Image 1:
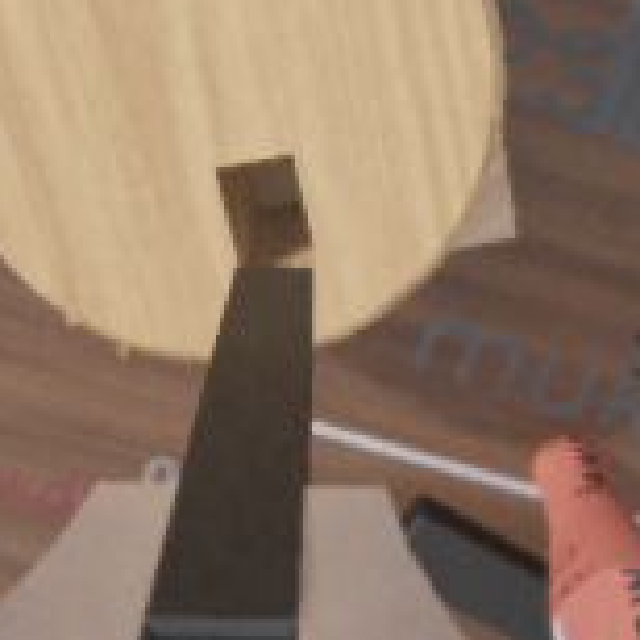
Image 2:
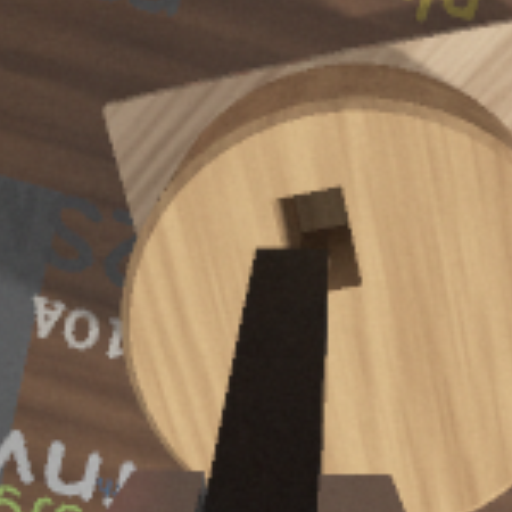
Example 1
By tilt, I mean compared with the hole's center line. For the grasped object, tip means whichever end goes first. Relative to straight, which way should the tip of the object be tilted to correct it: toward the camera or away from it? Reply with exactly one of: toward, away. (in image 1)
toward
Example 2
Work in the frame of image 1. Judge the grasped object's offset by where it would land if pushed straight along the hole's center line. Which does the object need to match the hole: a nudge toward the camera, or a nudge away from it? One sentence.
It needs a nudge toward the camera.
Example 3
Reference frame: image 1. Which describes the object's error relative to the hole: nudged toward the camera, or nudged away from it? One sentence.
It's nudged away from the camera.
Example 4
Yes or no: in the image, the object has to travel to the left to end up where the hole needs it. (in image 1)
Yes
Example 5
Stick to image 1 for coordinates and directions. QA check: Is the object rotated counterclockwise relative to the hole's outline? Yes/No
No
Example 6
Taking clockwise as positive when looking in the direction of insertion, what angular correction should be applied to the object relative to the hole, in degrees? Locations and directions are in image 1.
-13°
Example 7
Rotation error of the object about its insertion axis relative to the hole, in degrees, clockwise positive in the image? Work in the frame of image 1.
+13
